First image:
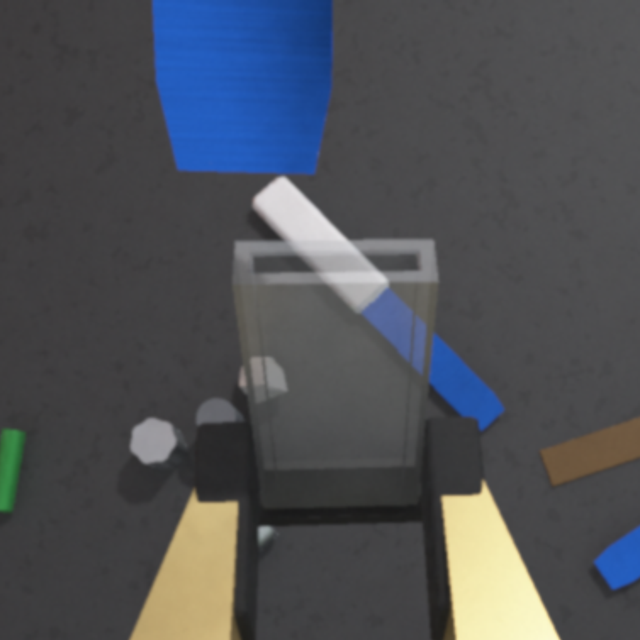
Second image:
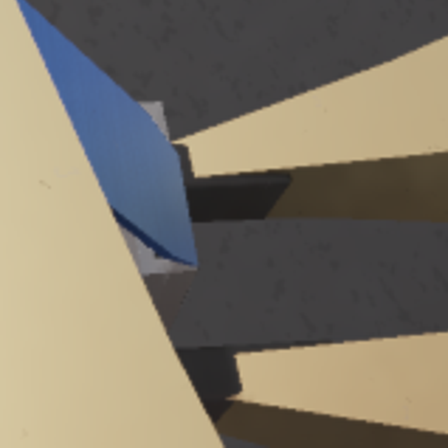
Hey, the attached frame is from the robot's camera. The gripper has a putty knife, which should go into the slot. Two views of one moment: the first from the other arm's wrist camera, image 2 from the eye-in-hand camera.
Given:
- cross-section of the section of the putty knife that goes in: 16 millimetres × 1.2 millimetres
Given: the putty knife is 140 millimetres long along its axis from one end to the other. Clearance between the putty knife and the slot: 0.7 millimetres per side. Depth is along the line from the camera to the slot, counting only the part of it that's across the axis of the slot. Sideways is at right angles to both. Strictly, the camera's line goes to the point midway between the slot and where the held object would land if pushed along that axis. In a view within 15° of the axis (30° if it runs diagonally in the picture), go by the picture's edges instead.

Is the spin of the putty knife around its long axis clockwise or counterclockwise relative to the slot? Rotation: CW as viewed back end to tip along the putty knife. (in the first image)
clockwise
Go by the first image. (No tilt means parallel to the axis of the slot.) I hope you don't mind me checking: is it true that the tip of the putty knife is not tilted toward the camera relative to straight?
No
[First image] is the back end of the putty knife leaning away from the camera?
yes
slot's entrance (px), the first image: (335, 261)
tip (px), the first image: (246, 171)
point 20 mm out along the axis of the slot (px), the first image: (331, 98)
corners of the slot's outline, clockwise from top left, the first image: (252, 253), (417, 251), (418, 268), (251, 271)
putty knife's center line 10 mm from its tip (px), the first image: (244, 60)
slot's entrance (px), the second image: (152, 185)
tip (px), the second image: (185, 209)
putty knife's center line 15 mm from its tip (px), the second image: (129, 161)
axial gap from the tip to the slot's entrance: 12.0 mm
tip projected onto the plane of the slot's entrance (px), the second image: (167, 251)
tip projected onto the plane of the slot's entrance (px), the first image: (256, 263)
